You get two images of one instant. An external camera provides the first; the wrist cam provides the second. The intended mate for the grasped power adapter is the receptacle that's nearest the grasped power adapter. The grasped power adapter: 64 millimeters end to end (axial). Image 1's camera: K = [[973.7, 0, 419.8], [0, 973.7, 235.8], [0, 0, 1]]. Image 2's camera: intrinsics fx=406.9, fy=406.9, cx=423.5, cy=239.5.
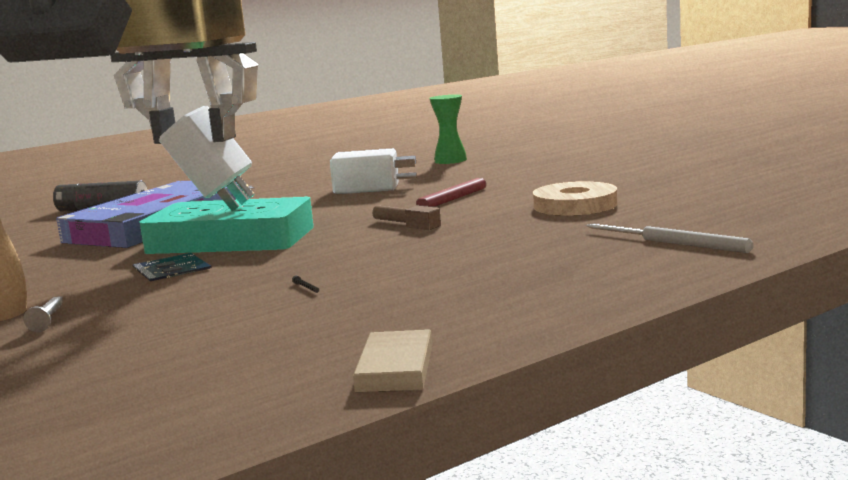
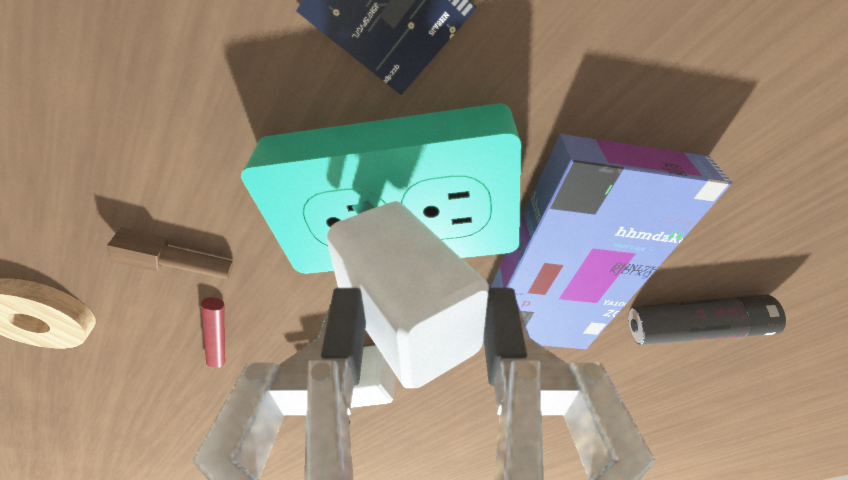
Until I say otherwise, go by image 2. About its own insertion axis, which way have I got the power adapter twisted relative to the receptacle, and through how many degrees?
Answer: Clockwise, through 8.7 degrees.

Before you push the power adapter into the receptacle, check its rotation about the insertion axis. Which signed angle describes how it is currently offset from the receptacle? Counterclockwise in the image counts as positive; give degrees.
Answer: -8.7°

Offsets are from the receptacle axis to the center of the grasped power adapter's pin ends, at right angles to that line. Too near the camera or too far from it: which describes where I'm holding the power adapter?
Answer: Too near the camera.

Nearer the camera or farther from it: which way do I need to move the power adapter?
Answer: Farther from it.

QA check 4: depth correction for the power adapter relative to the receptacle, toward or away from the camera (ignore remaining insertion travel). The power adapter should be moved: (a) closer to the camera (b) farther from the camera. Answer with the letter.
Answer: b

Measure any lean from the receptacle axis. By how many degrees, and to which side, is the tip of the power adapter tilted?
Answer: 29.6° to the left

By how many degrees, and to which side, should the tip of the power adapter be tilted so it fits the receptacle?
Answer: 29.6° to the right

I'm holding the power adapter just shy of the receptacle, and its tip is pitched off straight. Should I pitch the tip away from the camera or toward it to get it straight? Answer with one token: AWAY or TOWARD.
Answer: TOWARD

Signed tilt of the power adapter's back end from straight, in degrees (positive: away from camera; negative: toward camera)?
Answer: -15.8°

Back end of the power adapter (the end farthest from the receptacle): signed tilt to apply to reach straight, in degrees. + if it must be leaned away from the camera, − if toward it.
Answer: 15.8°
